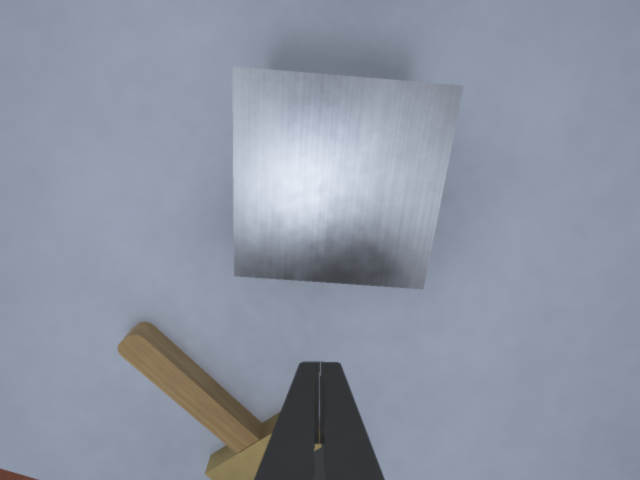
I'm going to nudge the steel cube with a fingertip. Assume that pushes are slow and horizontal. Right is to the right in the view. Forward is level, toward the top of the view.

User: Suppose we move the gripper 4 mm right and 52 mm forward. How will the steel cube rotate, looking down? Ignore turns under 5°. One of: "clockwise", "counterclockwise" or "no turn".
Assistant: no turn
